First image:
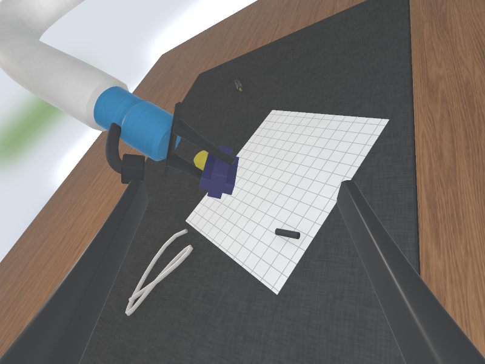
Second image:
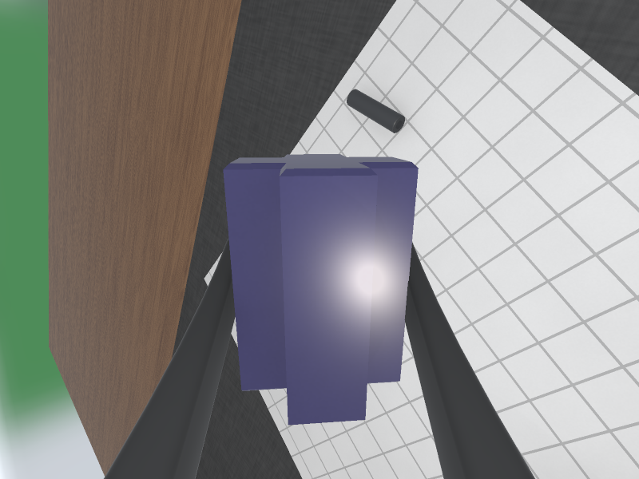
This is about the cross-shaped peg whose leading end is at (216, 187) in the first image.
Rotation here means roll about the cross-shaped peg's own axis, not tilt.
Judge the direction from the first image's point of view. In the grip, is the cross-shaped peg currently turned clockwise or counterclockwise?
Counterclockwise
